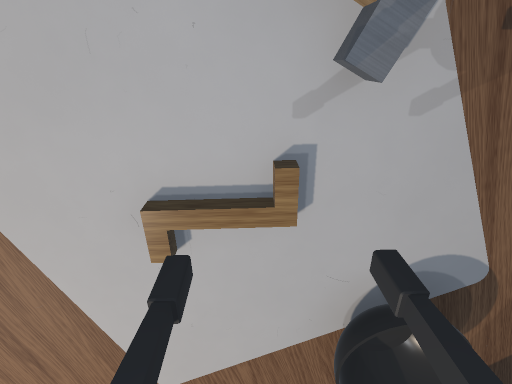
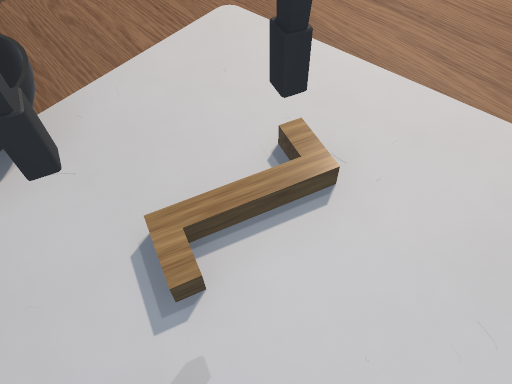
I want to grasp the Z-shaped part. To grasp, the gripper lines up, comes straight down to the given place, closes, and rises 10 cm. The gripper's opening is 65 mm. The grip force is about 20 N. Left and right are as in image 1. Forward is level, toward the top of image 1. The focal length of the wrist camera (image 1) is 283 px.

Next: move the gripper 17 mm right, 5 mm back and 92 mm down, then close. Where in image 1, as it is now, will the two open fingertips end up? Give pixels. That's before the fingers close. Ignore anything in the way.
(243, 179) and (340, 177)

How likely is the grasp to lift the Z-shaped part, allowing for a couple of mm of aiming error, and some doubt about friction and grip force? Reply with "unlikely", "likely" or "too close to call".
unlikely
